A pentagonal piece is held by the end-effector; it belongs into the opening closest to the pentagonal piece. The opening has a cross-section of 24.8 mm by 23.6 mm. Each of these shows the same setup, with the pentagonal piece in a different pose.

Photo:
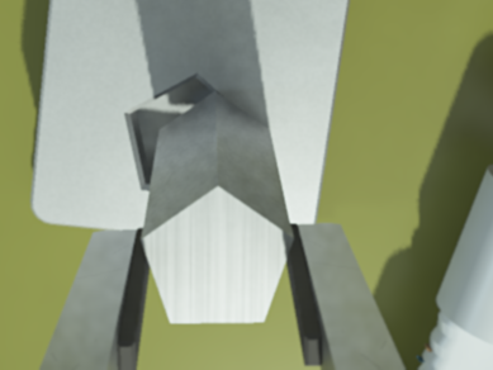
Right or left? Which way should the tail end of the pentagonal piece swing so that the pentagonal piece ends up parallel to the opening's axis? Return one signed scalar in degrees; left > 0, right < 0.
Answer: 0
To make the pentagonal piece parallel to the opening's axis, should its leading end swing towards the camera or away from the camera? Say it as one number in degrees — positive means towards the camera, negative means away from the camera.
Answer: 1
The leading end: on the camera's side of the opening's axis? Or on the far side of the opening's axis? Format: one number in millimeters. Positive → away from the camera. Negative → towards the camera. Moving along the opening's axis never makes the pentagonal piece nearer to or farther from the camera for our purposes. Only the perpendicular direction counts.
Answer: 1
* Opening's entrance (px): (188, 140)
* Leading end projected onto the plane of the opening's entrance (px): (214, 146)
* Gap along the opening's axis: 0 mm

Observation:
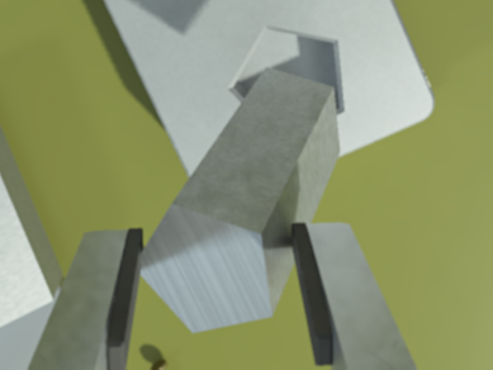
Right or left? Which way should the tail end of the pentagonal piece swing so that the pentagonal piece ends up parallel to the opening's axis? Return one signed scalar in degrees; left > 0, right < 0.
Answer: -21
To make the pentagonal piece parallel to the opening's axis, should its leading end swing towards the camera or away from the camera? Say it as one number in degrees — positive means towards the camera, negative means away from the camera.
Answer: -5
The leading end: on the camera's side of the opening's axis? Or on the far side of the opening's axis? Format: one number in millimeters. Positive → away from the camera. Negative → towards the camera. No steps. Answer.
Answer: 0
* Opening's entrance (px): (290, 81)
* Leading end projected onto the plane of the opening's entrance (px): (281, 86)
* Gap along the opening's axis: 25 mm

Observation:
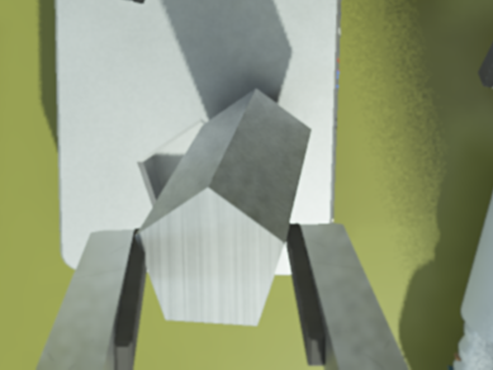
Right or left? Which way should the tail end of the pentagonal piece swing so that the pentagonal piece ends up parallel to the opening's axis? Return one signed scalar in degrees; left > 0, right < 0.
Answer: -8
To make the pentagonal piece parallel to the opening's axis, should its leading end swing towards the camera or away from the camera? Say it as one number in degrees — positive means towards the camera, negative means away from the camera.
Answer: -1
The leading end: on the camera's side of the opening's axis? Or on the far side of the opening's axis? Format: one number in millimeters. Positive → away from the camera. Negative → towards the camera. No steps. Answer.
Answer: -13
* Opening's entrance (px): (200, 182)
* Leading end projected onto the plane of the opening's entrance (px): (256, 130)
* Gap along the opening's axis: 9 mm

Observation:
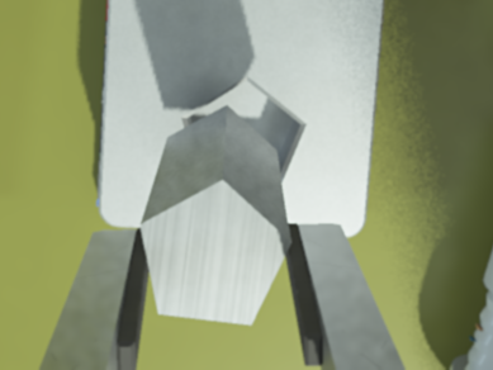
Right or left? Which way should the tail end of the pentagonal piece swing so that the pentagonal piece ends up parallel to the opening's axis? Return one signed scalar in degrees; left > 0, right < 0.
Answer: -2
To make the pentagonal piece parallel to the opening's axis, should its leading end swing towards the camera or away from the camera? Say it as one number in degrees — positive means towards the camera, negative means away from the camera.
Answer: 3
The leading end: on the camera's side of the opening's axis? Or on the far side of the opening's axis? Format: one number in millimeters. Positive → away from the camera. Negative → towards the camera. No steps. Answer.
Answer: 0
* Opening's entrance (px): (242, 140)
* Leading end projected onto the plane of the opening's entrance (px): (219, 143)
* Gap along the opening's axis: 12 mm

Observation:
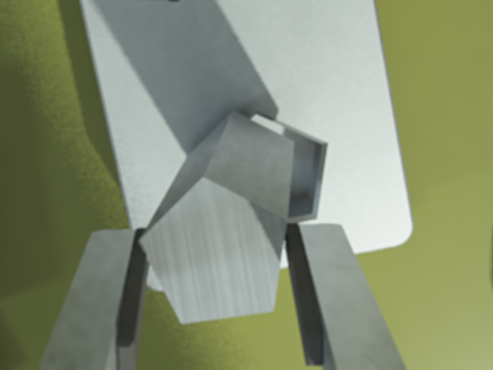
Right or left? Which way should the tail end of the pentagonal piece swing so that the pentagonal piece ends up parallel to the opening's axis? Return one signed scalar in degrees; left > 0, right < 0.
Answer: -5
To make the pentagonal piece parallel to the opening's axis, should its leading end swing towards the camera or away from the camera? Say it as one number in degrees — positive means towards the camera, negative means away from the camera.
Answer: 6
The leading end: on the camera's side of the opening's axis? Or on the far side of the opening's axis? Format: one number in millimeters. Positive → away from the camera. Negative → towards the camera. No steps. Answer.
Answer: -4
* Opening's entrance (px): (267, 175)
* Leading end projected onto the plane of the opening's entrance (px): (242, 160)
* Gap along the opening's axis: 4 mm

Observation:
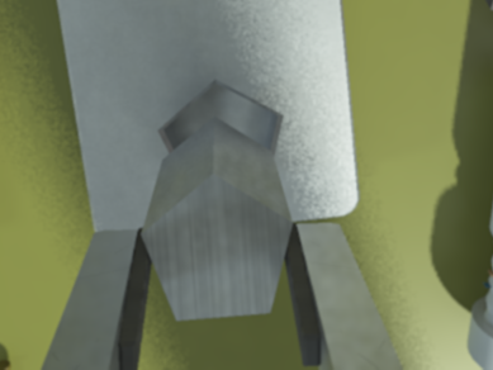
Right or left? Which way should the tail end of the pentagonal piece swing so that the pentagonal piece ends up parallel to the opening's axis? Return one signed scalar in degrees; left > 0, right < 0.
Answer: 0
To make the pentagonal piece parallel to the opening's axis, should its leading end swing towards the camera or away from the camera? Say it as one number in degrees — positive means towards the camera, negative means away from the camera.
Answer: 12
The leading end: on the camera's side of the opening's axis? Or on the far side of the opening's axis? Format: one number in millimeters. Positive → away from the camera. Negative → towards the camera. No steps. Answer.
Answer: 2
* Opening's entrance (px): (223, 141)
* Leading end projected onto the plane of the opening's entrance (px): (217, 150)
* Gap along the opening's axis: 12 mm

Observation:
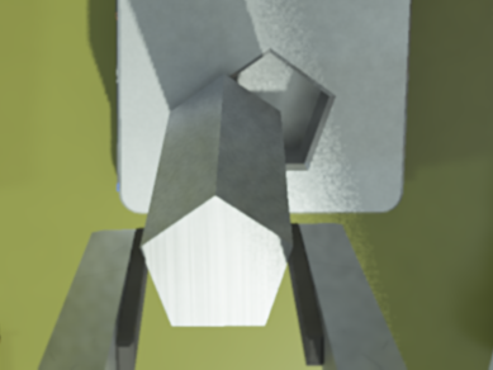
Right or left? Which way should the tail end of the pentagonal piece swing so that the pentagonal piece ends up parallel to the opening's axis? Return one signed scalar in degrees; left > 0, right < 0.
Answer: -3
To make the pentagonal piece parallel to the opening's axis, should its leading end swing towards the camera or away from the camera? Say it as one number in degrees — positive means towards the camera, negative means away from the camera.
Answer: -4
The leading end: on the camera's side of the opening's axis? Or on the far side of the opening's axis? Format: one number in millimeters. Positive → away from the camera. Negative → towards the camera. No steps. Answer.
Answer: 1
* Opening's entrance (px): (268, 116)
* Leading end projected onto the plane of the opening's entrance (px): (225, 126)
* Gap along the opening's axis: 1 mm

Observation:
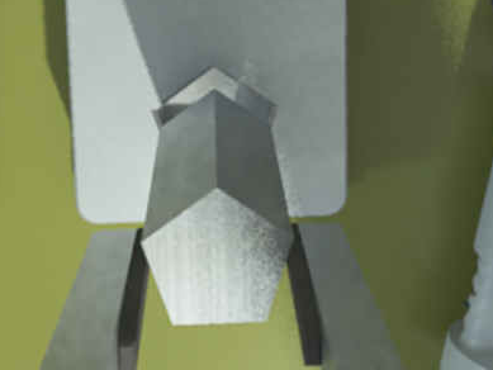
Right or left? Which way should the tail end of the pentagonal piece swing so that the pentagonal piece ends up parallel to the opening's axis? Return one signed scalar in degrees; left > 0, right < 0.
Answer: 0
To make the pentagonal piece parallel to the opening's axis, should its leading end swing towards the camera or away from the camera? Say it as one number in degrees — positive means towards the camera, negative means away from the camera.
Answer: 0
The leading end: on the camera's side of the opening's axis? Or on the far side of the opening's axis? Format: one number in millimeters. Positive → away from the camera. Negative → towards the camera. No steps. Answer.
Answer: 0
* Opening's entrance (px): (215, 127)
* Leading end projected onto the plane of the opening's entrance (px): (215, 127)
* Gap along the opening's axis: 10 mm
